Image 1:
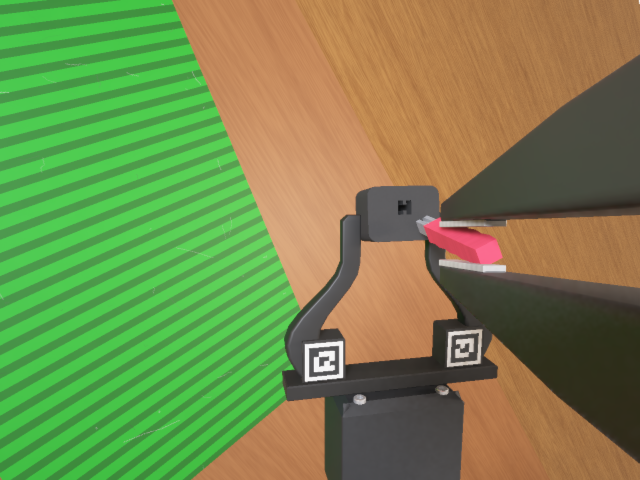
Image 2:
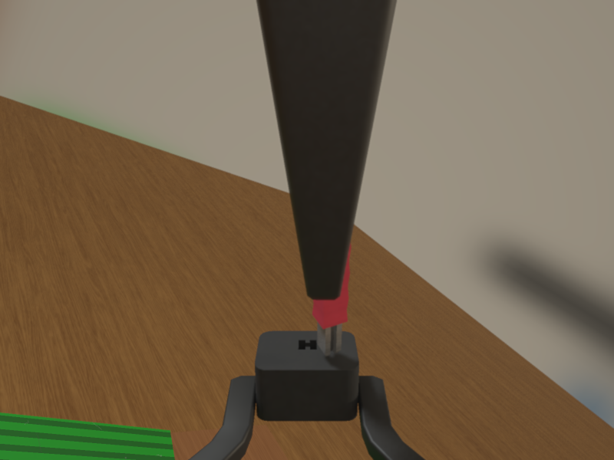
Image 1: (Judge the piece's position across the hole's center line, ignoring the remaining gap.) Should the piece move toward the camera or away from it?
toward
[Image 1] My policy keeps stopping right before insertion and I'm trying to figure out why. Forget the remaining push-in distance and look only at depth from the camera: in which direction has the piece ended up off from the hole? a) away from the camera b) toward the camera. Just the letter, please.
a
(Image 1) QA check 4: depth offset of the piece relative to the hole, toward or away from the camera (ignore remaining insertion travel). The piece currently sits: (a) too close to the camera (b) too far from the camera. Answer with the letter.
b
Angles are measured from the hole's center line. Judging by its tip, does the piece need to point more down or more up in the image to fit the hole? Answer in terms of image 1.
down
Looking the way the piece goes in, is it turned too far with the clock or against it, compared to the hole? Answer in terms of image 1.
Against it
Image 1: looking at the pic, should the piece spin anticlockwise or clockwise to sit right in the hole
clockwise
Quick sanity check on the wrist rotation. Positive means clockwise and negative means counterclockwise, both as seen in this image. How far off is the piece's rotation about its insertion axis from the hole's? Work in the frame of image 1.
-25°
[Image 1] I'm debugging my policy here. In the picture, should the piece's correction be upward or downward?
Upward
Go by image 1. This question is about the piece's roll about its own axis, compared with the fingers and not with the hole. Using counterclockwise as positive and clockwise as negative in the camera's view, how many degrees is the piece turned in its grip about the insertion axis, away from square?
+28°
